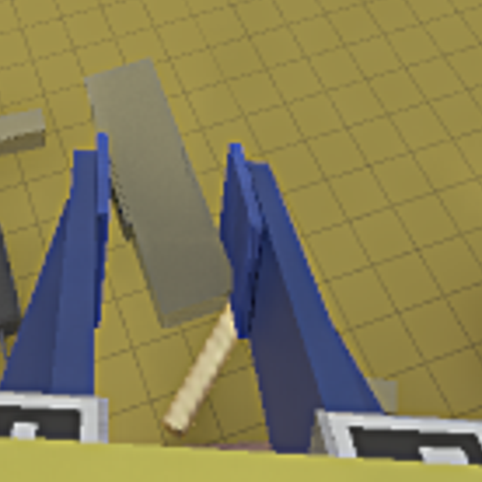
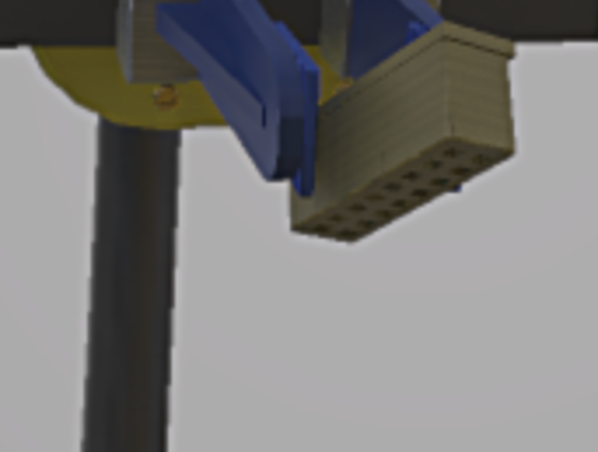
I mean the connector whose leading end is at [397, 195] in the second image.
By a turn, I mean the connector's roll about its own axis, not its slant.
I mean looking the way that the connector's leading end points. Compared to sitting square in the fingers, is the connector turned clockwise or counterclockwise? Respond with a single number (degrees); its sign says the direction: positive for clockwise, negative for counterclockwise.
-21

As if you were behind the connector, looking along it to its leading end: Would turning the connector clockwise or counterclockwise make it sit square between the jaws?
Clockwise

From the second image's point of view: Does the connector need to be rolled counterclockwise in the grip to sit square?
Yes
